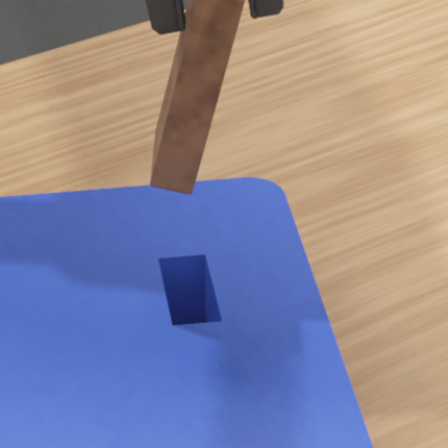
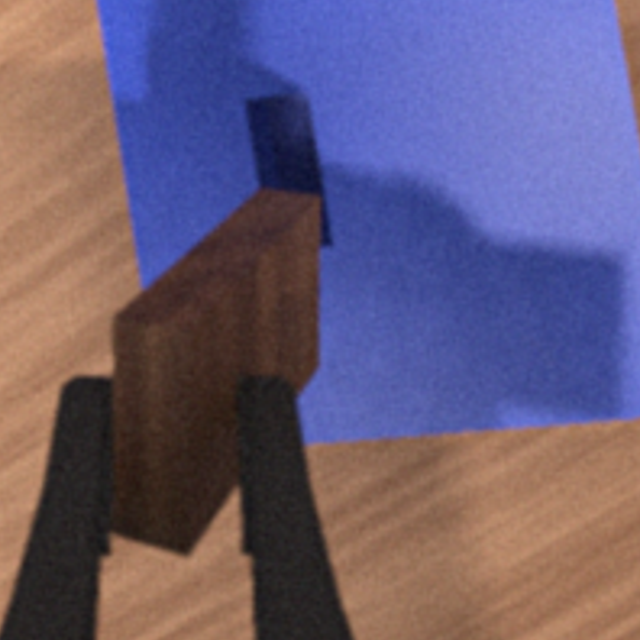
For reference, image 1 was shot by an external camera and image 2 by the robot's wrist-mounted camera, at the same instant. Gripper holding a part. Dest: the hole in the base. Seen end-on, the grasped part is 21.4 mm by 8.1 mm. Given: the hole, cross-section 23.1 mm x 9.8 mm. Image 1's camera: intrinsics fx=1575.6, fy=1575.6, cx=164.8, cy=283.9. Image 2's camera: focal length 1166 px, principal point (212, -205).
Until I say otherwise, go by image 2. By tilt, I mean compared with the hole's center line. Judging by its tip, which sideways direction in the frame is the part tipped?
Right
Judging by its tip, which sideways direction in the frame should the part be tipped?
Left
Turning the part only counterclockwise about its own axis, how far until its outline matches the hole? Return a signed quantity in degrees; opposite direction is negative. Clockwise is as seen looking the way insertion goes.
10
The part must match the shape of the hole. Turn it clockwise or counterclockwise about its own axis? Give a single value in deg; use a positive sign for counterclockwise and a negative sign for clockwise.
10
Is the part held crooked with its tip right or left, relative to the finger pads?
Right
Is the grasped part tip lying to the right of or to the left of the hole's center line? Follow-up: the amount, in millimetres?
Right, 4.6 mm
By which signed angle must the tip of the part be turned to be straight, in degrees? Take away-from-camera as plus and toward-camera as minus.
+6°
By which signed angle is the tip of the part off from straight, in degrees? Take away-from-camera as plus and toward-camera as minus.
-6°
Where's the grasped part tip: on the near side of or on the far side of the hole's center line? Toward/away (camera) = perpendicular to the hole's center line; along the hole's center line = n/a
Far side
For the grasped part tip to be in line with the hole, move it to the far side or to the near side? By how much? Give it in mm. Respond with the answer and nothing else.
Near side, 4.0 mm
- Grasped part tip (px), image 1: (172, 164)
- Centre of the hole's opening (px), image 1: (189, 288)
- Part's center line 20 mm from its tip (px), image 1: (196, 72)
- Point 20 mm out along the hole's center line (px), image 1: (188, 204)
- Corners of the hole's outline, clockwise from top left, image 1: (157, 258), (205, 254), (222, 321), (172, 325)
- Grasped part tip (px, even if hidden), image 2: (291, 274)
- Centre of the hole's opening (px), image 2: (288, 172)
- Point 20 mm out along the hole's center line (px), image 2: (272, 216)
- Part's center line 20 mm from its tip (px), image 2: (231, 342)
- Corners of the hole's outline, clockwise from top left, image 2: (244, 99), (308, 91), (333, 246), (269, 253)
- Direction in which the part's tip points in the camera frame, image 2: [0.40, -0.01, 0.92]
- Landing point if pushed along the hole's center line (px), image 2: (309, 208)
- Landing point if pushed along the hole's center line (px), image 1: (174, 273)
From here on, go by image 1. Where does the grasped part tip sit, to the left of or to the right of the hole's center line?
Left
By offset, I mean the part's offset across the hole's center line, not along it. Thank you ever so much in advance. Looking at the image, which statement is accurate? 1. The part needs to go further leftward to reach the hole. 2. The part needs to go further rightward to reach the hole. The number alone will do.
2
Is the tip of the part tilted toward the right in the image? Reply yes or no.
no
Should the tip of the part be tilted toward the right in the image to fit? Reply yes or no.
yes
